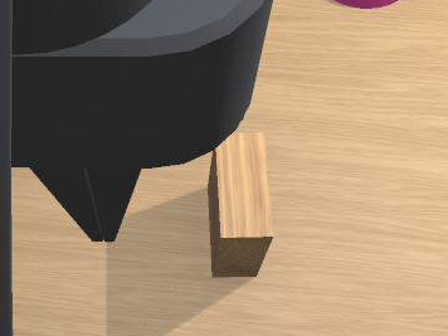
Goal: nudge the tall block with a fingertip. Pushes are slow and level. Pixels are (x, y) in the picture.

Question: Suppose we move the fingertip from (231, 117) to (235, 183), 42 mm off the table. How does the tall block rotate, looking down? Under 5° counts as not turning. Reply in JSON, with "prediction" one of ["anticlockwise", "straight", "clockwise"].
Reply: {"prediction": "straight"}
